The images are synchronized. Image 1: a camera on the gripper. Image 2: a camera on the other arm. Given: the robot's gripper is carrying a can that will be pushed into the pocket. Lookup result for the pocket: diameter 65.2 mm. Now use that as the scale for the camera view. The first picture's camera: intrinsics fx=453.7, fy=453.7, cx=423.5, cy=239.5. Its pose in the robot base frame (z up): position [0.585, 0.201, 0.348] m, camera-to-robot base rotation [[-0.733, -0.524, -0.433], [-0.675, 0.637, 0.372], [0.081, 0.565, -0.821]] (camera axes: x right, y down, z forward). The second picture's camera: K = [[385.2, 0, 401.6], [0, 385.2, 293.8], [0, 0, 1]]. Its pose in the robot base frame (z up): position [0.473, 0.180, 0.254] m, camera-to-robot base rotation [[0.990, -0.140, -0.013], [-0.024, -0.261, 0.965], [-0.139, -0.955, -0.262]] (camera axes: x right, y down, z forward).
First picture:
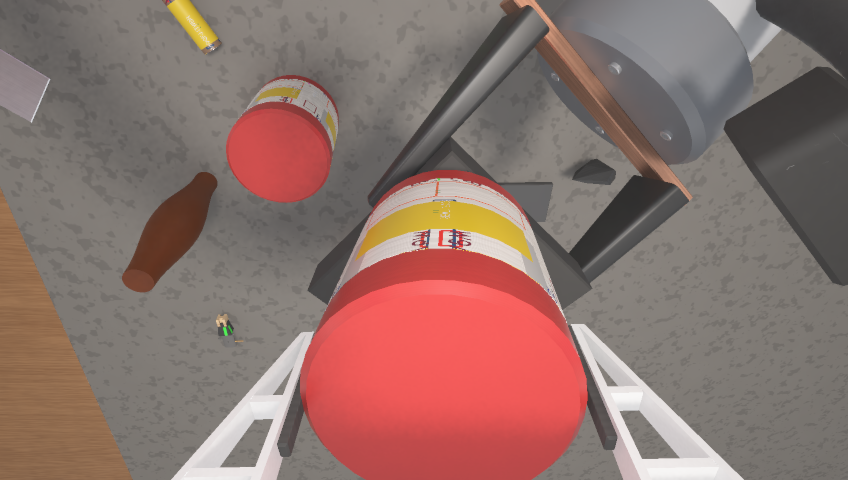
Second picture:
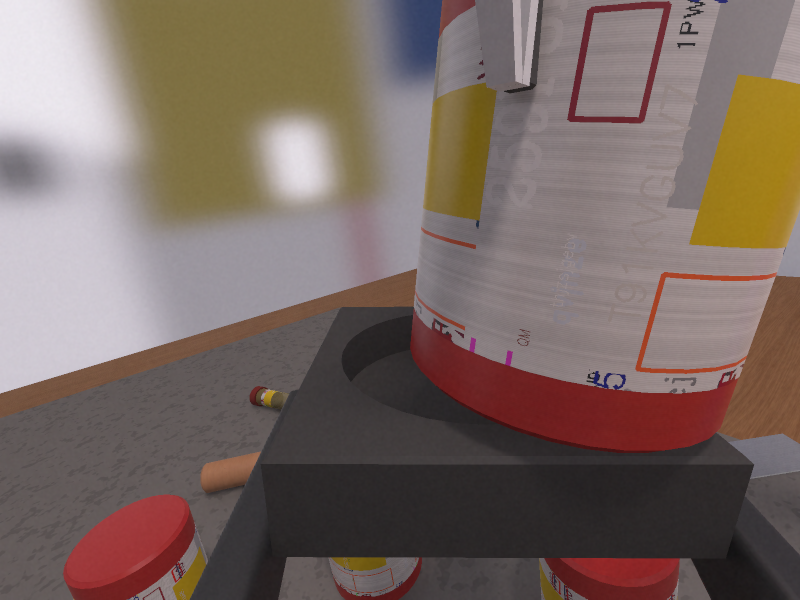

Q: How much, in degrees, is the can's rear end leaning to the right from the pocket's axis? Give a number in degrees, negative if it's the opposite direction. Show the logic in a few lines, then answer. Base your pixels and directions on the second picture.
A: Leading end at (546, 365)
50 mm back along its center line: (594, 133)
If it were straight, that would be at (572, 132)
The difference has a component of 22.5 px to the right
At about 5.58 px/mm, that's 22.5 / 5.58 = 4.0 mm
Its rear end leans asin(4.0 / 50) = 5° that way, so its leading end points to the left
=> 5

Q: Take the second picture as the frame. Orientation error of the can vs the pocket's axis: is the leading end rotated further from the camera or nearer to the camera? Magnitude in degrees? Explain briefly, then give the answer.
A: Leading end at (546, 365)
50 mm back along its center line: (594, 133)
If it were straight, that would be at (572, 132)
The difference has a component of 1.3 px further from the camera
At about 1.03 px/mm, that's 1.3 / 1.03 = 1.3 mm
Its rear end leans asin(1.3 / 50) = 1° that way, so its leading end points nearer to the camera
=> Nearer, 1 deg

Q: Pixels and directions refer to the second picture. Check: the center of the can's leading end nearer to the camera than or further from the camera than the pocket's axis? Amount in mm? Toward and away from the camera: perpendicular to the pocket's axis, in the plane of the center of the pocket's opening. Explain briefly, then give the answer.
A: The second picture: leading end at (546, 365), pocket at (462, 351)
The first picture: leading end at (447, 250), pocket at (449, 294)
Let g be the gap along the axis, d the offset away from the second picture's camera, and s the offset to the right in the second picture
s ≈ 20.5 mm
In the second picture it looks -1.9 mm out along the axis: 0.91 g + 0.42 d - 0.04 s = -1.9
In the first picture it looks 0.4 mm across the axis (right is positive): -0.91 d - 0.42 s = 0.4
Solving: g = 3.4 mm, d = -9.9 mm
=> Nearer, 9.9 mm
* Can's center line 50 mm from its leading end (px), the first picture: (443, 330)
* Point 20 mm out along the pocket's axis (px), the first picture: (452, 325)
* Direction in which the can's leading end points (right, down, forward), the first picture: [0.07, -0.42, 0.90]
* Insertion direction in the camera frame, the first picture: [0.00, -0.48, 0.88]
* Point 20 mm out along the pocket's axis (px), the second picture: (465, 280)
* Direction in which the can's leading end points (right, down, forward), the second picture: [-0.08, 0.96, 0.28]
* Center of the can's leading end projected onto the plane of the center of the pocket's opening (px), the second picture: (545, 378)
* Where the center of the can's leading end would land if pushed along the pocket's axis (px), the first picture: (446, 245)
